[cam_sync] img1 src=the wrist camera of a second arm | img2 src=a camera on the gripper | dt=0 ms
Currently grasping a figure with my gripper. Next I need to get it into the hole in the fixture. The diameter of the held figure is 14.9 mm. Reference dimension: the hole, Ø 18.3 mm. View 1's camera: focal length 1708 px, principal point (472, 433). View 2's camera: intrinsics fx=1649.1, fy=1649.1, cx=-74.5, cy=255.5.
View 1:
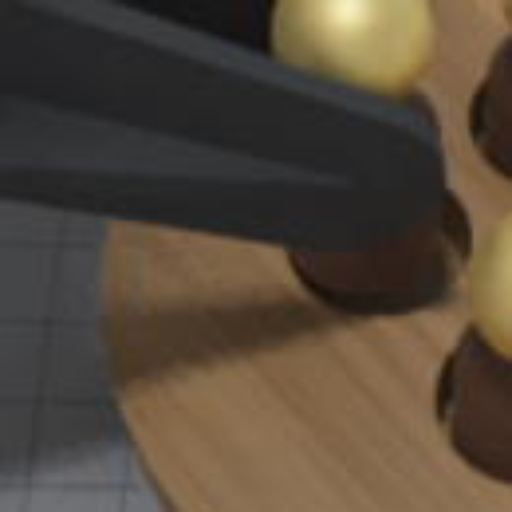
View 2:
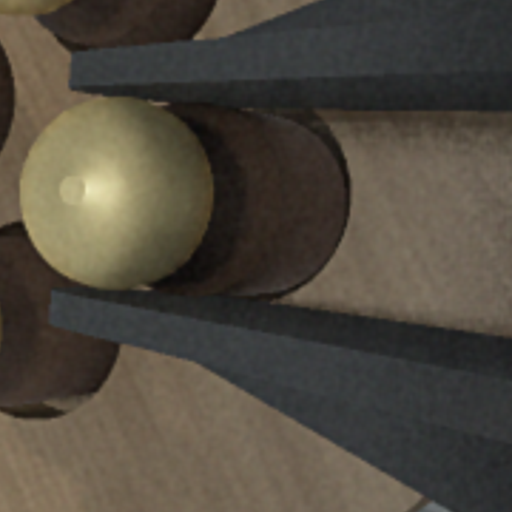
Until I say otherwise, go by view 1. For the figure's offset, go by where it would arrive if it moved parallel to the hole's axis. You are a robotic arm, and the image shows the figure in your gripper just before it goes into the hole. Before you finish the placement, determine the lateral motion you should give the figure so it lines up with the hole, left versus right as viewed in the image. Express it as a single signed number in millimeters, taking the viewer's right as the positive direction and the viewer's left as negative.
+2 mm
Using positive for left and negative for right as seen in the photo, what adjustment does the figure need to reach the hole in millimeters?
-2 mm
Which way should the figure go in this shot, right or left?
It should go right.
